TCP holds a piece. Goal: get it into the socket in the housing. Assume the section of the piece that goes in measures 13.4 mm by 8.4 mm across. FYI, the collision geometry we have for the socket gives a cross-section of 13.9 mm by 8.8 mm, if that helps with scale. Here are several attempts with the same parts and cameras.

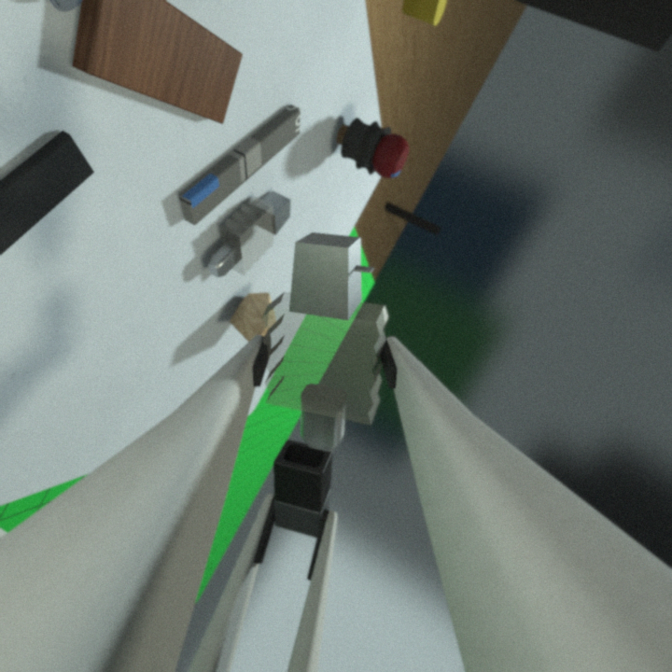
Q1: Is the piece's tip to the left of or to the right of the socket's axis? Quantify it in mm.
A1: right, 6.2 mm

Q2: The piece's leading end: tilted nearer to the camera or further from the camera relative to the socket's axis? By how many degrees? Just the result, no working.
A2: nearer, 1 degree

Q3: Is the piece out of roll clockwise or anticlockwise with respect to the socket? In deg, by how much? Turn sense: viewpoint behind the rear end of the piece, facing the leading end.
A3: 0 degrees

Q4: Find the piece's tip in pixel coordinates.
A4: [322, 444]

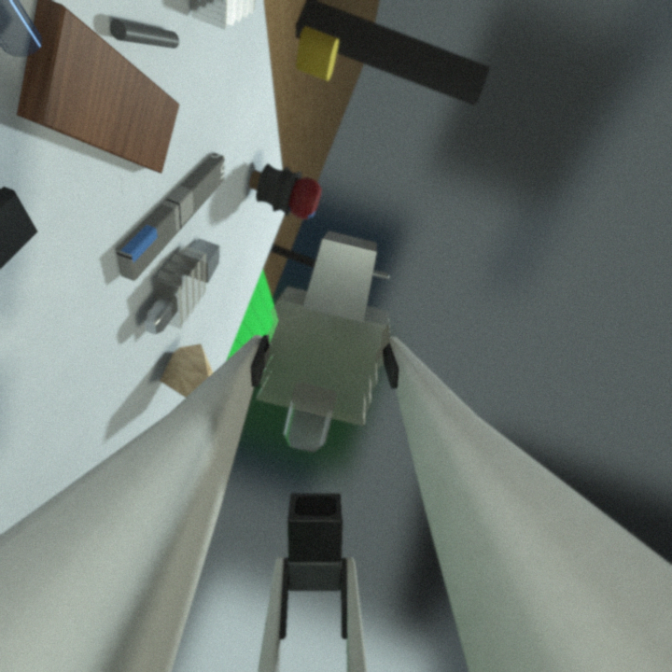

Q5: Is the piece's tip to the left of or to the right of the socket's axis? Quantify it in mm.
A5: left, 4.2 mm

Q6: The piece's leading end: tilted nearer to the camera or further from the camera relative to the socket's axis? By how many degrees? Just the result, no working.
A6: further, 4 degrees

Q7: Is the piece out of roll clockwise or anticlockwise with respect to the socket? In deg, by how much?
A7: clockwise, 6 degrees

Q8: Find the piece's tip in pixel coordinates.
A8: [303, 443]

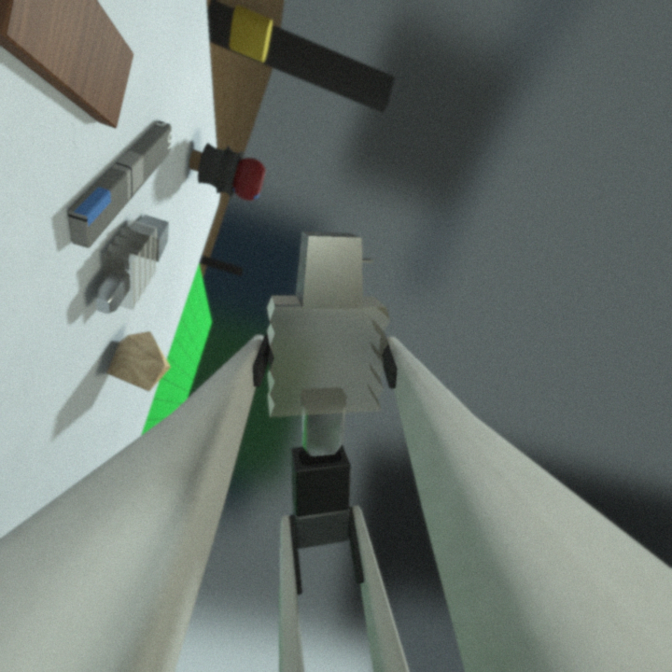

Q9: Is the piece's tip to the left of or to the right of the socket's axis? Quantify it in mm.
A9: right, 0.3 mm

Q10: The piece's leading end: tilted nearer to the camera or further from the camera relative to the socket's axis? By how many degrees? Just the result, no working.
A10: nearer, 1 degree

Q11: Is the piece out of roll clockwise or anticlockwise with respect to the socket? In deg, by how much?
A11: clockwise, 1 degree

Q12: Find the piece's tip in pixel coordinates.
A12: [321, 450]

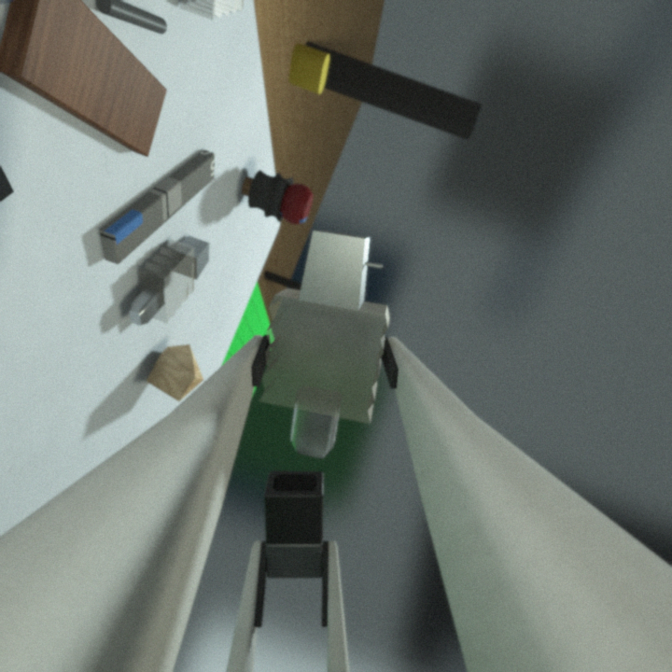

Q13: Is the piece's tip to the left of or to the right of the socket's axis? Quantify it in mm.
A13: right, 5.2 mm

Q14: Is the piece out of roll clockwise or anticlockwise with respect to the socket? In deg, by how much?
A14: clockwise, 10 degrees

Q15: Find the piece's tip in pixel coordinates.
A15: [311, 451]

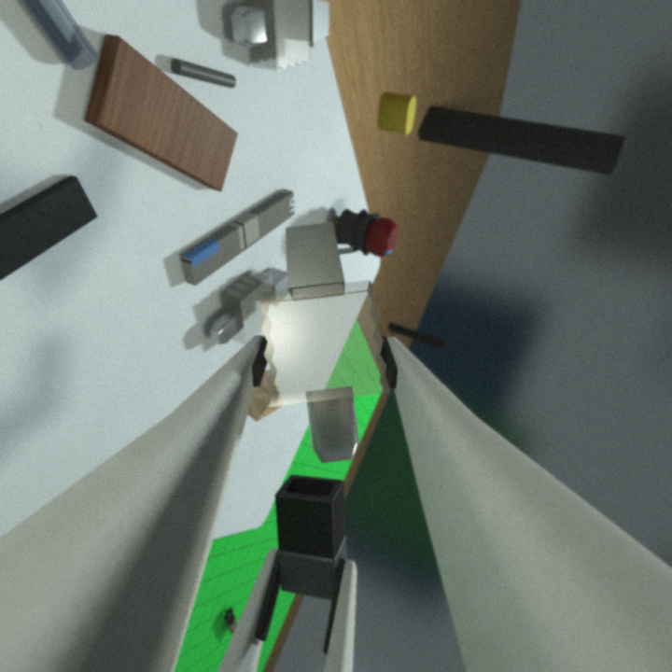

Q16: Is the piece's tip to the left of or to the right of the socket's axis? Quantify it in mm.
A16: right, 8.4 mm

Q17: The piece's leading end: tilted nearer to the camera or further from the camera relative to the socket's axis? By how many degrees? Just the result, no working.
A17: nearer, 18 degrees

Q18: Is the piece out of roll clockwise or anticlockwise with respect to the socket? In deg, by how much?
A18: anticlockwise, 17 degrees

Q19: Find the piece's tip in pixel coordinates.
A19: [337, 460]

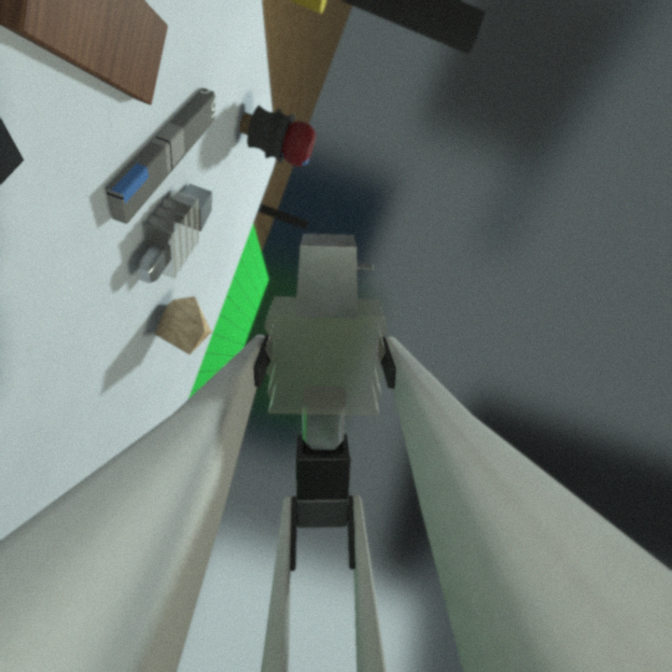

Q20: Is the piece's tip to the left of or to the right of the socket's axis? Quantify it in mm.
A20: 0.0 mm

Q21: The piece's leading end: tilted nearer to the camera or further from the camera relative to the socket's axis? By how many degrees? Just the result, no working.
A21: 0 degrees

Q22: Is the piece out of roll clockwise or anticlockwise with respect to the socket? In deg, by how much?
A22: clockwise, 2 degrees

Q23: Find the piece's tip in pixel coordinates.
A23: [323, 443]

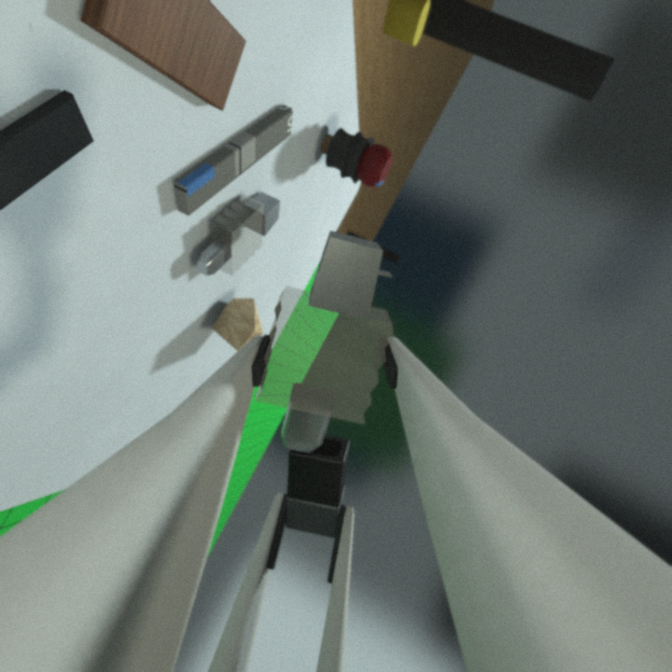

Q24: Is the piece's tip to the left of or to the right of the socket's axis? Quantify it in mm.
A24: left, 6.8 mm

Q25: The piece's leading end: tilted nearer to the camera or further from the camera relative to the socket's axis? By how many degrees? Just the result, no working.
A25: nearer, 1 degree

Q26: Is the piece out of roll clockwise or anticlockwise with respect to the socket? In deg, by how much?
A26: anticlockwise, 12 degrees

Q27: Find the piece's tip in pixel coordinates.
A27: [299, 445]
